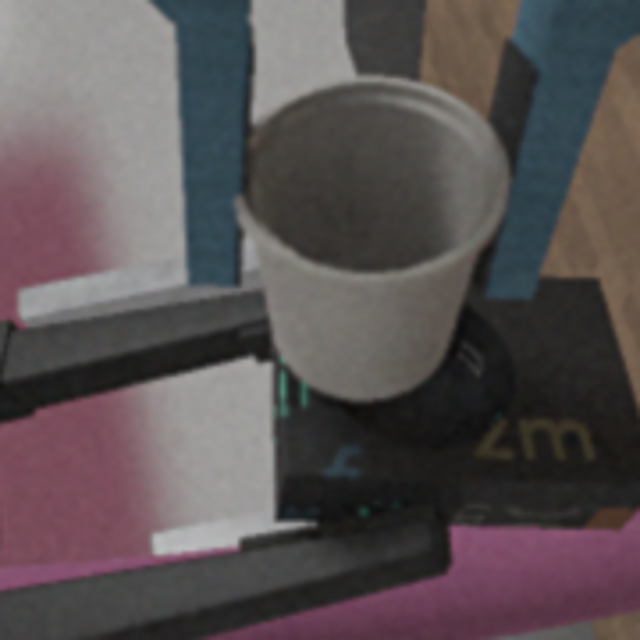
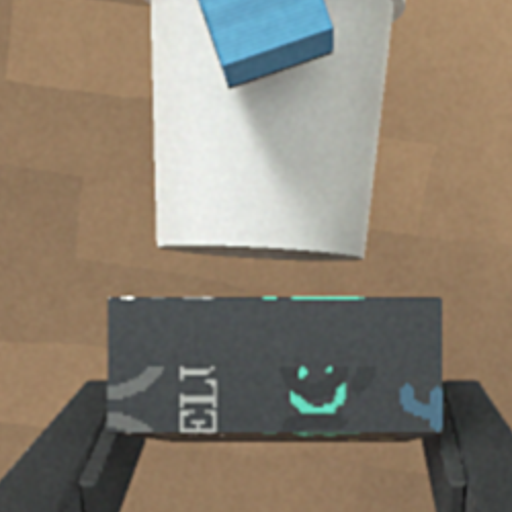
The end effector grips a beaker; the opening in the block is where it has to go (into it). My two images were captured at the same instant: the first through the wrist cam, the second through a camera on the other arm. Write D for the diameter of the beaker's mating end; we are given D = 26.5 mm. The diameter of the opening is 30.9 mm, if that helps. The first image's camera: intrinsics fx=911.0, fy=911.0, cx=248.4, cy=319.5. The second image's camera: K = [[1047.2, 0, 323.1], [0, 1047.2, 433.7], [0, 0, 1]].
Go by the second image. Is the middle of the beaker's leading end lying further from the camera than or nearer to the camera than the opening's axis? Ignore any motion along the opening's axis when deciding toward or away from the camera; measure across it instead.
Nearer
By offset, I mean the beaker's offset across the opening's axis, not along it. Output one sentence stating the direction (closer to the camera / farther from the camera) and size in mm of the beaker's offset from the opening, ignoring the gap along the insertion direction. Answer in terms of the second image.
The beaker is 10 mm closer to the camera.
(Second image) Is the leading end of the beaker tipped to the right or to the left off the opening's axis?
Left
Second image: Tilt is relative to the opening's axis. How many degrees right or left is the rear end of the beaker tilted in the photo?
3° right.
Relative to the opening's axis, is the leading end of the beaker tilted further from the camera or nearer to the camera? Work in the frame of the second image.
Further
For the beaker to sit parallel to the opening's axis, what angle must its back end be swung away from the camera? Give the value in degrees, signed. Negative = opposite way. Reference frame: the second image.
+8
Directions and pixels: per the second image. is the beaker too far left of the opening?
yes
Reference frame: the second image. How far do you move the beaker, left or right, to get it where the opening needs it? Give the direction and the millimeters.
2 mm right
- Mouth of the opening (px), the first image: [417, 362]
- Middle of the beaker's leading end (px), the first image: [360, 322]
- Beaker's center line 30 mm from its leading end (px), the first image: [367, 188]
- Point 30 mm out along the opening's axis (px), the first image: [466, 233]
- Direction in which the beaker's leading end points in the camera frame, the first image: [0.07, 0.56, 0.83]
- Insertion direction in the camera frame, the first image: [-0.06, 0.60, 0.80]
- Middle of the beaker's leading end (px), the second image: [261, 253]
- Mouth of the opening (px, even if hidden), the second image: [278, 321]
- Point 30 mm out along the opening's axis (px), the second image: [278, 106]
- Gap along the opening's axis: 7 mm
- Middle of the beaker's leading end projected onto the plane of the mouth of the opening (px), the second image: [261, 310]
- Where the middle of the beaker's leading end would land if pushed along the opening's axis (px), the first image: [353, 351]
